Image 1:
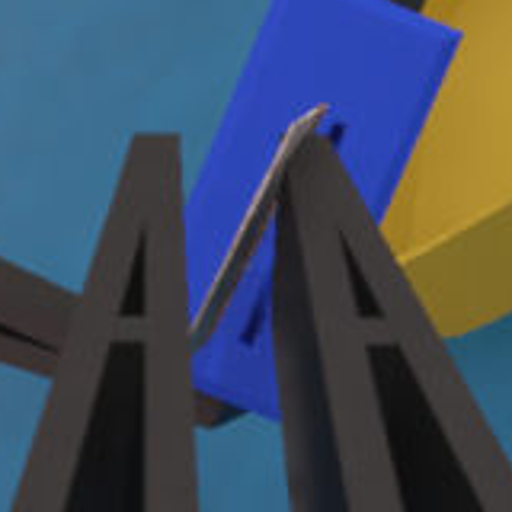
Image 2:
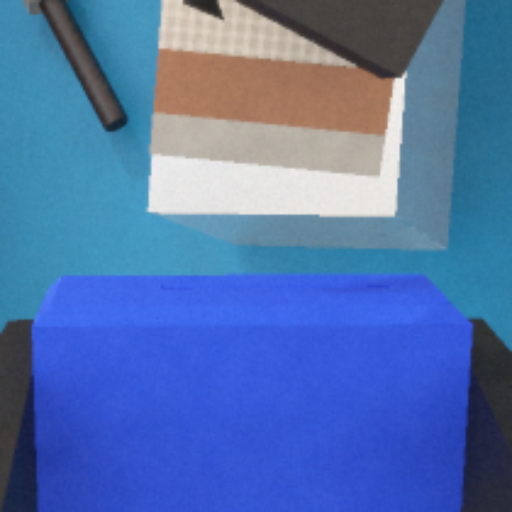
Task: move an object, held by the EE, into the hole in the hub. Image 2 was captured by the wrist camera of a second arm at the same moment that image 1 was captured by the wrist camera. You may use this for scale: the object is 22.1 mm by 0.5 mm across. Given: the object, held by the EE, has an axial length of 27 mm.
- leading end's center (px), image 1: (270, 216)
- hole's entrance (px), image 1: (292, 236)
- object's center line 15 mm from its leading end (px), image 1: (247, 240)
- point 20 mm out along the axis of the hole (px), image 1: (300, 259)
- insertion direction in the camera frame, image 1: [0.06, -0.09, 0.99]
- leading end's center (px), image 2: (264, 165)
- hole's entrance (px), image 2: (277, 285)
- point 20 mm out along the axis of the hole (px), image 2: (281, 83)
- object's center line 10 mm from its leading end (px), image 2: (276, 59)
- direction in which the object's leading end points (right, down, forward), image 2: [-0.08, 0.92, 0.37]
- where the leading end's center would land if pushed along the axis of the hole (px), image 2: (262, 292)
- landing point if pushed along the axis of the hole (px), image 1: (268, 205)

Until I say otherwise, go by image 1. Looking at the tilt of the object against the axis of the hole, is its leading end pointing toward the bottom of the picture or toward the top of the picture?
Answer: up

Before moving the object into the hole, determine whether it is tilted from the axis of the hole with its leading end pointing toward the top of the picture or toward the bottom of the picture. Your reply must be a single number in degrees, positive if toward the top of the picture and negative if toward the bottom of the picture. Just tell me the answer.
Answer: 2

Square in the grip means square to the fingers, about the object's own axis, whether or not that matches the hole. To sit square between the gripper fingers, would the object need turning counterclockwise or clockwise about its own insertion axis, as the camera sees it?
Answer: Counterclockwise

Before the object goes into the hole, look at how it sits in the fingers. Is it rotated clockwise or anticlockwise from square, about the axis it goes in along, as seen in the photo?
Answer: It's rotated clockwise from square.

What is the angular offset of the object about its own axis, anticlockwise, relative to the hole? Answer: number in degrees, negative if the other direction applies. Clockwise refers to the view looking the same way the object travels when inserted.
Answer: -3

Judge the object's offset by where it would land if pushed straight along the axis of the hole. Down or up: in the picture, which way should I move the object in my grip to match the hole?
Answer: down

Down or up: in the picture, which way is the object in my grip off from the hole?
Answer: up

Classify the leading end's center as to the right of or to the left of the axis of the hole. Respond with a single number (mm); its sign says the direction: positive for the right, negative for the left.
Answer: -2.4

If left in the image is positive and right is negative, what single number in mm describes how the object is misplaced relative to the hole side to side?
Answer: +2.4 mm

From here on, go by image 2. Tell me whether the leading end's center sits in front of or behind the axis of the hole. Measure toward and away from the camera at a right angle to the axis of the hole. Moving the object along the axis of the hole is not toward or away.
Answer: in front

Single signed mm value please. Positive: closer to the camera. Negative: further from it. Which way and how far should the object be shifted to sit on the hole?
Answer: -3.4
